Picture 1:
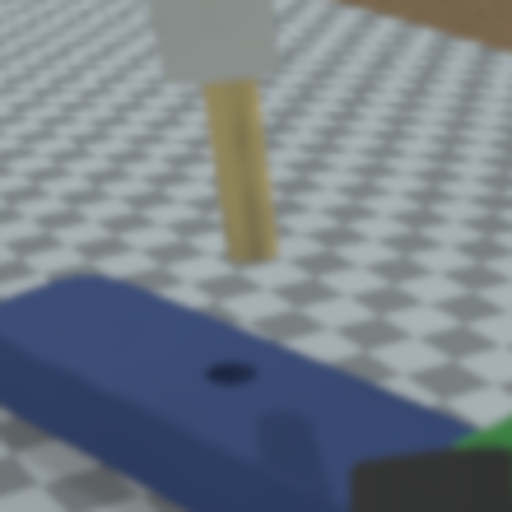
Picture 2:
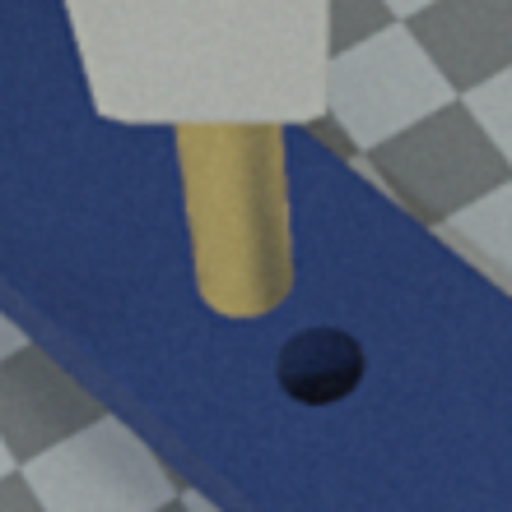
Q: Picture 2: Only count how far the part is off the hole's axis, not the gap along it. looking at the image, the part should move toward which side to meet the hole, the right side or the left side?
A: the right side
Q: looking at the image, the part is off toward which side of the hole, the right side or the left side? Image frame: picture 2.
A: the left side
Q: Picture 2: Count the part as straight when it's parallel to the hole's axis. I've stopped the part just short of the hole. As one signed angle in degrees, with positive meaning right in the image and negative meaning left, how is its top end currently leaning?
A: 7°
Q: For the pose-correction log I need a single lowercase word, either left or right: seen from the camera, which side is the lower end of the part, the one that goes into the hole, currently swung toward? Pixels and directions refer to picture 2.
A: left
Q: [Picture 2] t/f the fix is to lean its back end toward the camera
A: true
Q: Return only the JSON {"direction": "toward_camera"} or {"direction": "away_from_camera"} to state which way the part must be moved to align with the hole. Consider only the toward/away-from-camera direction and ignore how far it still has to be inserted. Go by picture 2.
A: {"direction": "away_from_camera"}
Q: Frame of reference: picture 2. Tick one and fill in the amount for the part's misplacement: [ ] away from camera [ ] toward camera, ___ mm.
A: Toward camera, 0.8 mm
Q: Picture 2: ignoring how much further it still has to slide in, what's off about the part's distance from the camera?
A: it's too close
